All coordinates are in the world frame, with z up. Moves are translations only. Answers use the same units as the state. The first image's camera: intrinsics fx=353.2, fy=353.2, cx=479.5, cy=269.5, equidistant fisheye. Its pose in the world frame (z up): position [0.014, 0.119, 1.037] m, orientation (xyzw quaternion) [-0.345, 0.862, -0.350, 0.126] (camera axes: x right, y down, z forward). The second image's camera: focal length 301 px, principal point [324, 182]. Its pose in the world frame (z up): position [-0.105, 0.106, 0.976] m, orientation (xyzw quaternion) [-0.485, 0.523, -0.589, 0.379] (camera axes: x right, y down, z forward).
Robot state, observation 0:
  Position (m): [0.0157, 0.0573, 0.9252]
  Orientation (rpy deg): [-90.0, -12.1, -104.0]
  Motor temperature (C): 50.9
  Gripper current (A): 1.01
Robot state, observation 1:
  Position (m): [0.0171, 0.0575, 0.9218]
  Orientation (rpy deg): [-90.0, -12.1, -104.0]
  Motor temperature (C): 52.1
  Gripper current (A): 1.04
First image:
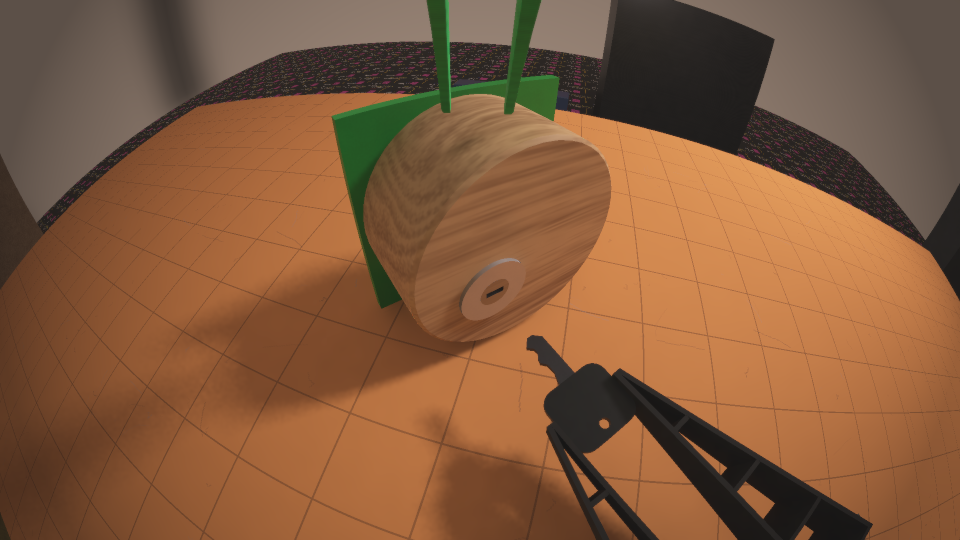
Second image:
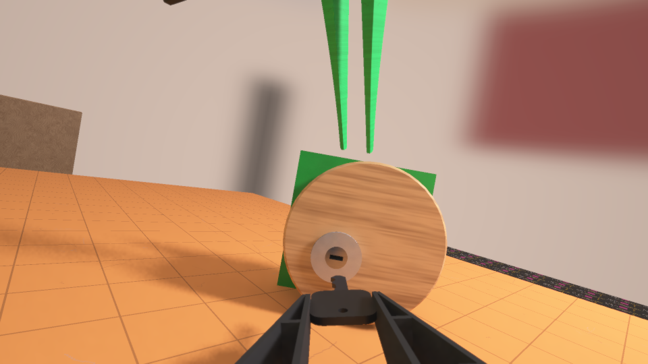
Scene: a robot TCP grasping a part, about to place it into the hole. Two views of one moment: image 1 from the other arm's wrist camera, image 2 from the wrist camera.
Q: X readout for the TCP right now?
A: 0.0171 m
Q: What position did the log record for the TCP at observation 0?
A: [0.0157, 0.0573, 0.9252]
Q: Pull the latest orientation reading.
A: [-90.0, -12.1, -104.0]
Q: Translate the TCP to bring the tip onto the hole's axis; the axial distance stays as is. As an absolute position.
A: [0.0172, 0.0580, 0.9261]
